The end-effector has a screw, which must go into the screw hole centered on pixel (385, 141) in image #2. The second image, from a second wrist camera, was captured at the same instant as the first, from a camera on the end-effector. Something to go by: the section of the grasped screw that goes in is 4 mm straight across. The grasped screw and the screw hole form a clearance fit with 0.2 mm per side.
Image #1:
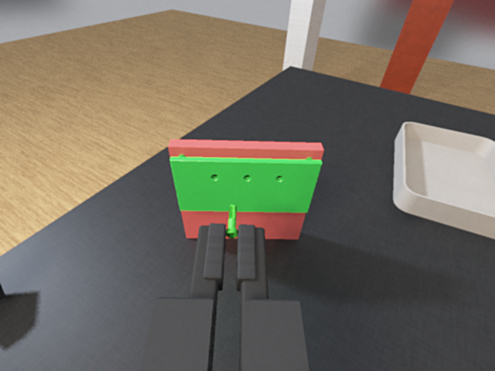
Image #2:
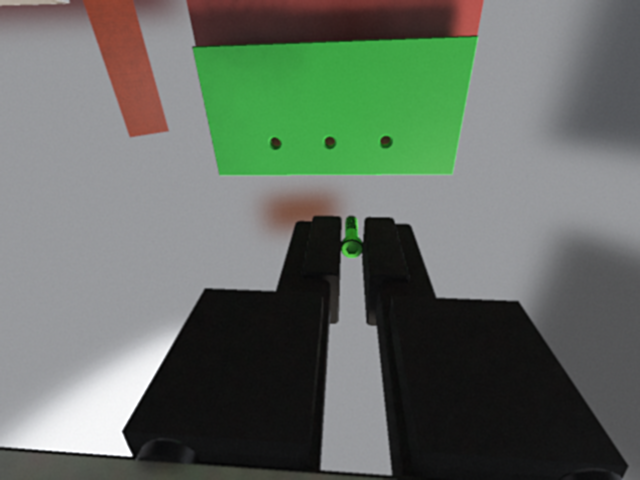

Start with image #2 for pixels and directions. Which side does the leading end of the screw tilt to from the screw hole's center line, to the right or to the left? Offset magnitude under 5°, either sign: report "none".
none
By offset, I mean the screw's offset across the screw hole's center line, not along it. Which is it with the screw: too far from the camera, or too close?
Too far from the camera, 11.2 mm.
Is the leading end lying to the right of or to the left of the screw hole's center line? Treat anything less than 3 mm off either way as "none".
left
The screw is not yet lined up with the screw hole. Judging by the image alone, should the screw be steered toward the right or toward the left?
Toward the right
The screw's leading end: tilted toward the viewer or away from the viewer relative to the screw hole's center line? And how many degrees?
away, 3.3°
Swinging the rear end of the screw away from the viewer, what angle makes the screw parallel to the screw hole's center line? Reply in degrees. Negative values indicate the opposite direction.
3.3
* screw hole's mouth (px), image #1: (214, 177)
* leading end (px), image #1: (233, 206)
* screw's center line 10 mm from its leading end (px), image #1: (232, 222)
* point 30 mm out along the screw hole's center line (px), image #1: (210, 210)
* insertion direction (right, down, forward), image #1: [-0.01, -0.68, 0.73]
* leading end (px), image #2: (351, 220)
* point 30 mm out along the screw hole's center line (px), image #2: (393, 170)
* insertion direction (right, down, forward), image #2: [0.07, -0.55, 0.83]
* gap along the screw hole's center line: 38.8 mm
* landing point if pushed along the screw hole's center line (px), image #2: (351, 174)
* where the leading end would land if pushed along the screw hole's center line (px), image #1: (234, 162)
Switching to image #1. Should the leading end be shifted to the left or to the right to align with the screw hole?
left
